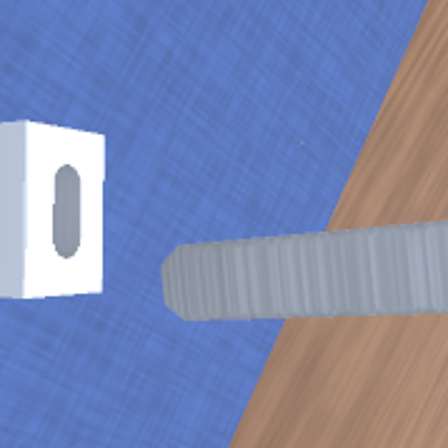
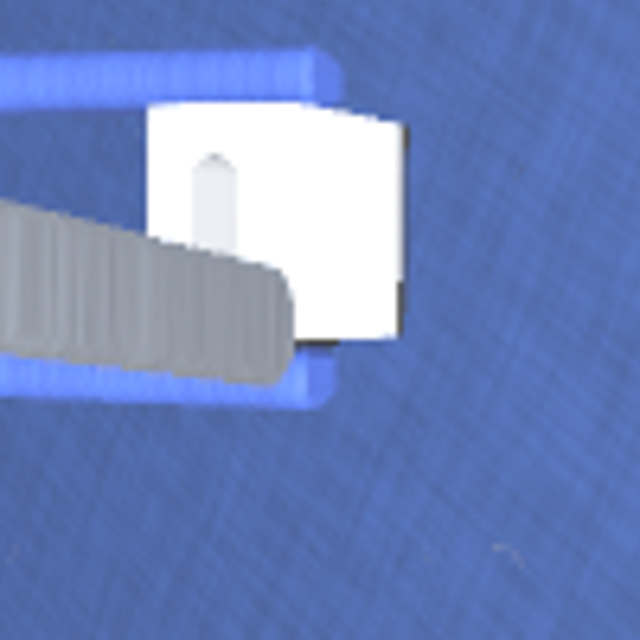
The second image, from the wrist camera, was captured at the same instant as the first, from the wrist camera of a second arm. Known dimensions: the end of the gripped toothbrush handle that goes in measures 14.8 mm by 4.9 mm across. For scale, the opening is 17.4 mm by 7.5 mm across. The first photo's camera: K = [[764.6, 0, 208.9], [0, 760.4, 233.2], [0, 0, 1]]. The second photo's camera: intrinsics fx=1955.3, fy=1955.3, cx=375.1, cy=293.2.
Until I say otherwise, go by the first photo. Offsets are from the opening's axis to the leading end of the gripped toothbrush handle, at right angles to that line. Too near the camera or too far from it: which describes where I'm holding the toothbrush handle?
Too far from it.
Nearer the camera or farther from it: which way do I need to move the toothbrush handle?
Nearer the camera.
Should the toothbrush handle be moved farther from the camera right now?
No
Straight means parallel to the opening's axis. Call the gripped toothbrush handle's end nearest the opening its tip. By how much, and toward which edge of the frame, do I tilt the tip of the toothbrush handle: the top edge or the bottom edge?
5° toward the top edge
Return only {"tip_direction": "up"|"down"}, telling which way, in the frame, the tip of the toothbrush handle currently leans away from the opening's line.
{"tip_direction": "down"}
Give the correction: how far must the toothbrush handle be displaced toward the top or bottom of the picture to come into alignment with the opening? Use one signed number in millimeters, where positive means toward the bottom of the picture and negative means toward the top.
-13.3 mm
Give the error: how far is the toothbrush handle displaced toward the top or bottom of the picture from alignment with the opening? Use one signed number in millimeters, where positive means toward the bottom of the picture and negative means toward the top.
+13.3 mm
